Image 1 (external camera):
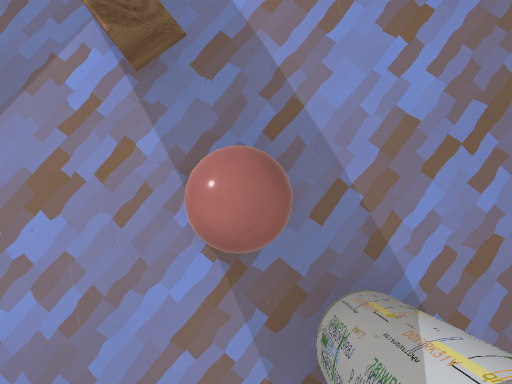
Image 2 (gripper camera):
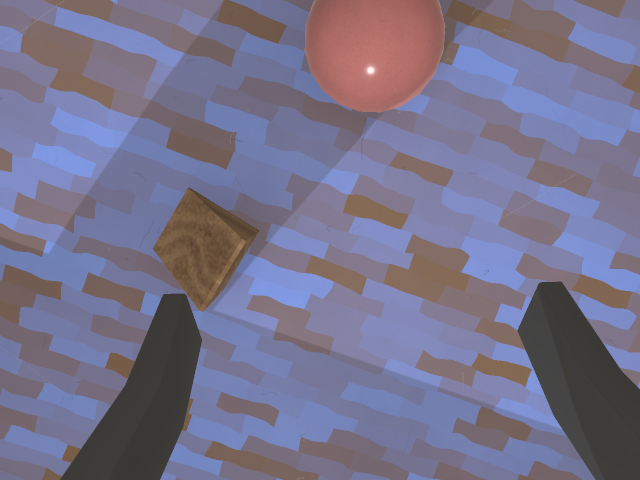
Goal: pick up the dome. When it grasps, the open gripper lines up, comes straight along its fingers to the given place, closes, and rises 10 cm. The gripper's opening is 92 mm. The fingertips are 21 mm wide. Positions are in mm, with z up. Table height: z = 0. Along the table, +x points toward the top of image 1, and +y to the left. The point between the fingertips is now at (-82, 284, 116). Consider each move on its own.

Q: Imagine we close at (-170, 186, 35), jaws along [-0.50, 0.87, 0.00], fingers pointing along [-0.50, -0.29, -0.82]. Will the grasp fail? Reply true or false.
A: true

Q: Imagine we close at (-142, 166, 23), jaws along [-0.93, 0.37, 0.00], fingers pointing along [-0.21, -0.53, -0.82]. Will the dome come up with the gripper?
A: No

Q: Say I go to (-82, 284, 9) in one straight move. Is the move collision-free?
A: No
